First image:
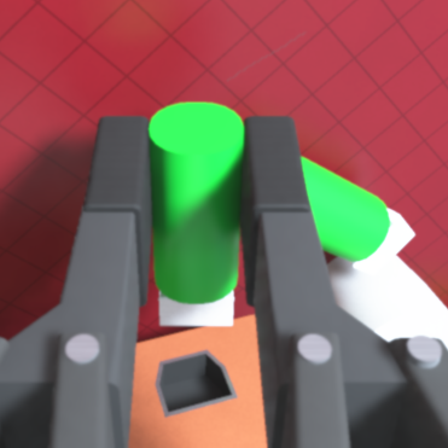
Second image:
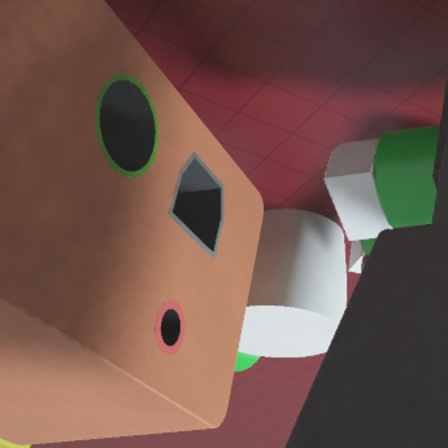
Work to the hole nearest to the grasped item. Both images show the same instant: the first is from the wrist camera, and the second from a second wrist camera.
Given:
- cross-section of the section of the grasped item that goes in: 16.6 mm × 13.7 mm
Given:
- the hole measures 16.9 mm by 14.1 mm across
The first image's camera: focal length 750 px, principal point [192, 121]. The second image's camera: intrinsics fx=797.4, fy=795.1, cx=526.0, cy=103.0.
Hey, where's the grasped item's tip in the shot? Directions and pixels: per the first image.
[196, 303]
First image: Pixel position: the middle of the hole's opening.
[192, 380]
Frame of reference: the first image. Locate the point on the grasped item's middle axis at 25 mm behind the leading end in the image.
[196, 224]
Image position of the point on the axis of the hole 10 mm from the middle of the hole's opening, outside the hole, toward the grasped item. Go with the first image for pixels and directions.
[192, 356]
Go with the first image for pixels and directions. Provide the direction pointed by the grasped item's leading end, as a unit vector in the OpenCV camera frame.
[0.00, 0.82, 0.57]
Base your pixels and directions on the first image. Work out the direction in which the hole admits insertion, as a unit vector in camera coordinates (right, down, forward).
[0.00, 0.81, 0.58]
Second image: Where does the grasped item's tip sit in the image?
[342, 187]
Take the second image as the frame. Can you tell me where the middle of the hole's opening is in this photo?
[201, 202]
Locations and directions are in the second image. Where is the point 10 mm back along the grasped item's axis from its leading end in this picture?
[390, 180]
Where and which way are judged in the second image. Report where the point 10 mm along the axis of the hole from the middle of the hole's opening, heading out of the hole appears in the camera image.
[248, 197]
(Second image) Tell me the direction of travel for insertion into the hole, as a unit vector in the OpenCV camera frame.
[-0.99, 0.12, 0.09]
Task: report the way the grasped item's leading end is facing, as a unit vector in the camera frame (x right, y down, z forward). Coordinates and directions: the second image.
[-0.99, 0.14, 0.08]
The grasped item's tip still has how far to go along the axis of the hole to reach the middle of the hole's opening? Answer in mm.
29 mm
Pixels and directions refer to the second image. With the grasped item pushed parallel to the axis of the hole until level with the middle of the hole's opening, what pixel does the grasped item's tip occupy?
[203, 203]
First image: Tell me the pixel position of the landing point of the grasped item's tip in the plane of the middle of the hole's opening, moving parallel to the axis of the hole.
[195, 378]
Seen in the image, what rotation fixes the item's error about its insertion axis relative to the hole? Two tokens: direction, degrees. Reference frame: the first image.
anticlockwise 17.1
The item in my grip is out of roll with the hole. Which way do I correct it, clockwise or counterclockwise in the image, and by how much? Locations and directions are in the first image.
Counterclockwise, by 17.1°.
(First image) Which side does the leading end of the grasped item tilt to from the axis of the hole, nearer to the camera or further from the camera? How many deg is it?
nearer, 0.9°
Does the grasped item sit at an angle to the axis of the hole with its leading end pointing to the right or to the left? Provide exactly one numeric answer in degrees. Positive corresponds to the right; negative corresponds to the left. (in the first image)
+0.2
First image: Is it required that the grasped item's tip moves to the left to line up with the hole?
yes
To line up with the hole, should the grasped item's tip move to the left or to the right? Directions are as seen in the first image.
left
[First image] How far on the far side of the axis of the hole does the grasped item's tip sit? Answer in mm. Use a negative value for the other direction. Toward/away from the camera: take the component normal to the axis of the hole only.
+1
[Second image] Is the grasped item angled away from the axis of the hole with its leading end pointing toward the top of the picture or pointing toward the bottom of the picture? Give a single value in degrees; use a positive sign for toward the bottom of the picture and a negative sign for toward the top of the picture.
+0.8
